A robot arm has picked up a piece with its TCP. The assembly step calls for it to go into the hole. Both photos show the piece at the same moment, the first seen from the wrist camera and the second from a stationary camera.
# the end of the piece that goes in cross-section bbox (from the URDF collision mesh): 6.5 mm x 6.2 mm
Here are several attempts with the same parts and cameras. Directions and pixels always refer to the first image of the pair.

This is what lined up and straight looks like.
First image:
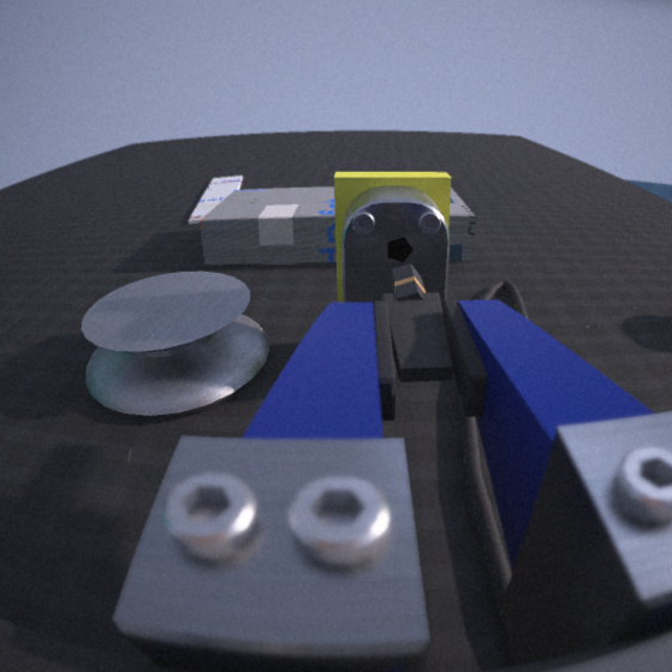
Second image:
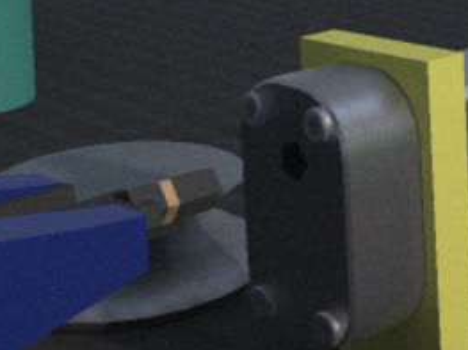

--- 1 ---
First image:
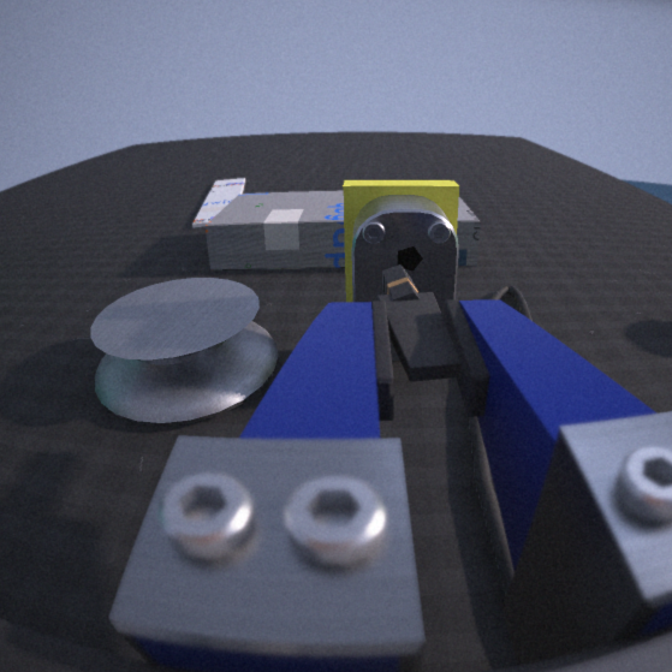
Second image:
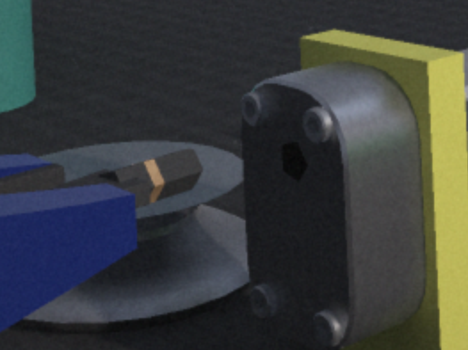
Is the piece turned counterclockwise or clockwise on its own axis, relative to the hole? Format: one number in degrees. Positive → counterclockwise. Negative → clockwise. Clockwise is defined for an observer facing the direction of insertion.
0
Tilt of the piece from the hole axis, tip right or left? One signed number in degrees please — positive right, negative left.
-6
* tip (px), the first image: (394, 277)

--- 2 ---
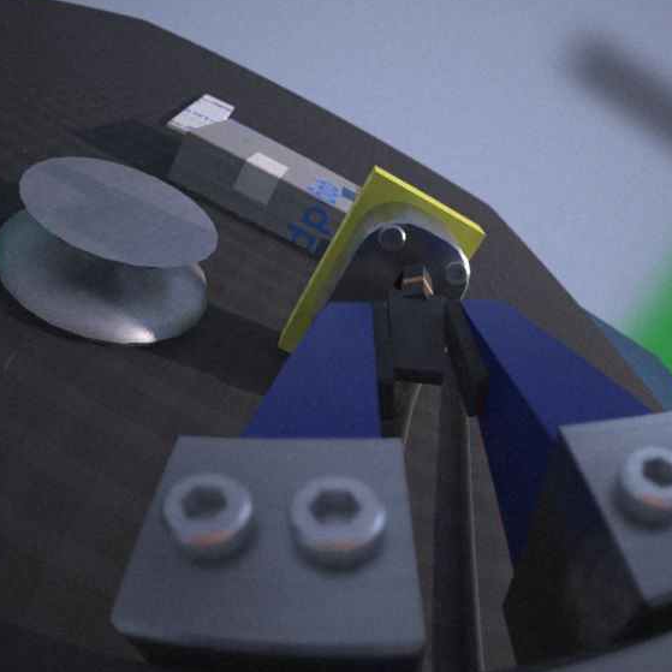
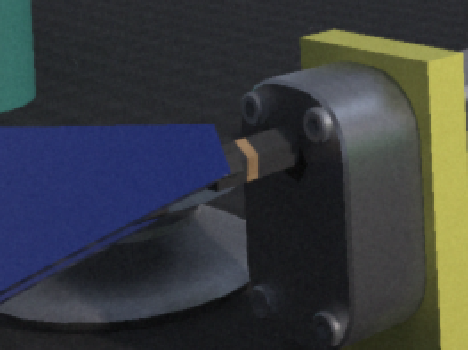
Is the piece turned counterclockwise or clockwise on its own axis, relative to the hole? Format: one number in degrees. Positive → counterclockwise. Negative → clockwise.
24
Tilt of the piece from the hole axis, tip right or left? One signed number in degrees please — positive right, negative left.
6
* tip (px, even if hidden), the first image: (415, 273)

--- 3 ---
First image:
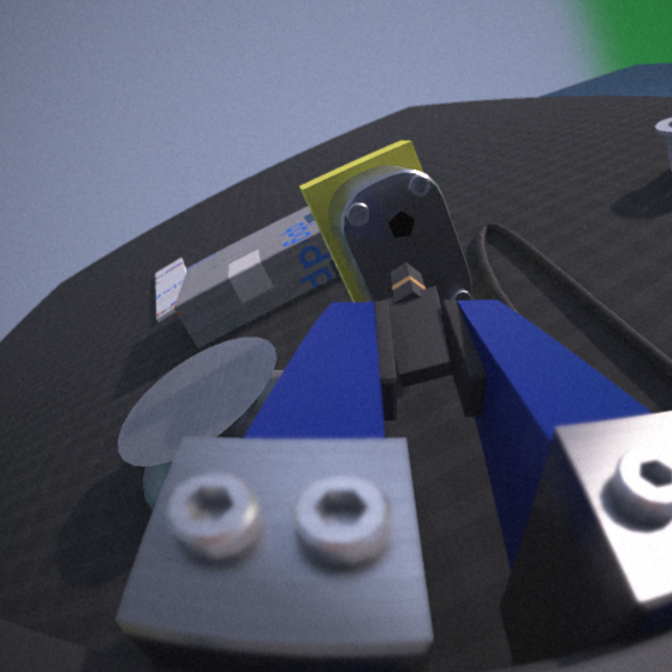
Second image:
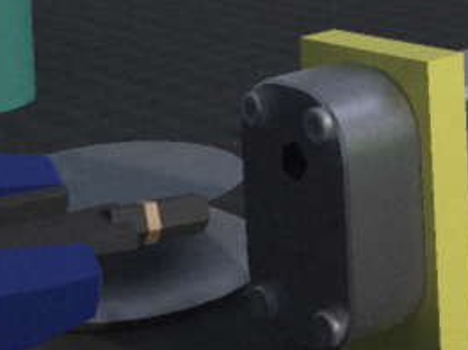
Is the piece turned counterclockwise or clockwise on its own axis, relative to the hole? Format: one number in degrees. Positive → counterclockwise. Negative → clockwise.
-7
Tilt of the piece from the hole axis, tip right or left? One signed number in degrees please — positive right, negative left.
14
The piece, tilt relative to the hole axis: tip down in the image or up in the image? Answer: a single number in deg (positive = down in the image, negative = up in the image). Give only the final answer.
-5
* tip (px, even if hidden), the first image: (404, 275)
